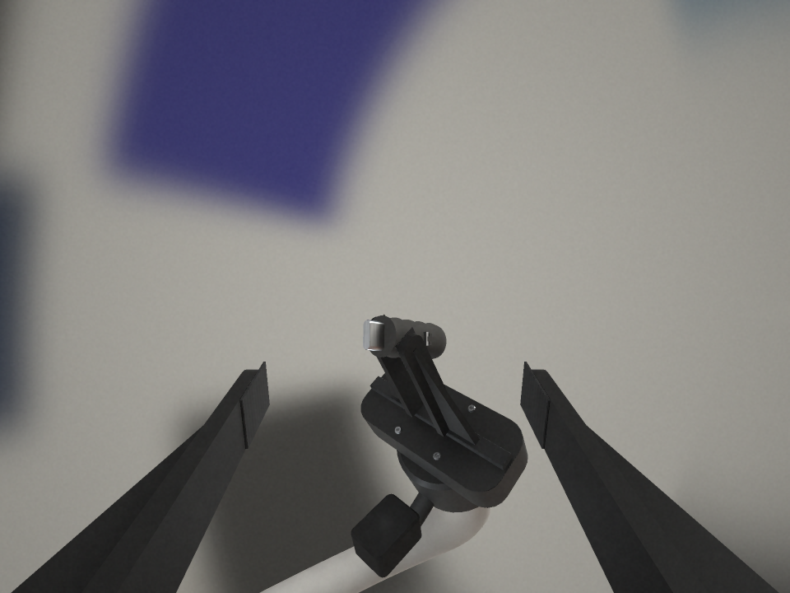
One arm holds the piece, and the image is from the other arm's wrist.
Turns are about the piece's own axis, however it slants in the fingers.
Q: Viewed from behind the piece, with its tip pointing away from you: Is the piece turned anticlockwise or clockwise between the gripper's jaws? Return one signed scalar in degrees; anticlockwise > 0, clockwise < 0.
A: -23
